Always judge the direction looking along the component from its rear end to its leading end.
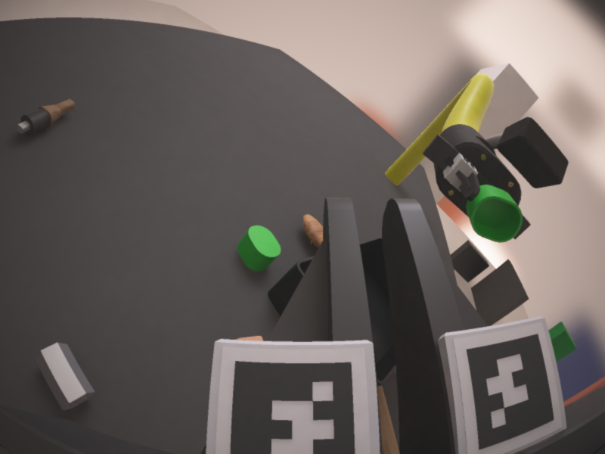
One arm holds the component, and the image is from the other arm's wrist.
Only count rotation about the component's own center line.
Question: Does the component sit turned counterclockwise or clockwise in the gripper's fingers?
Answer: clockwise
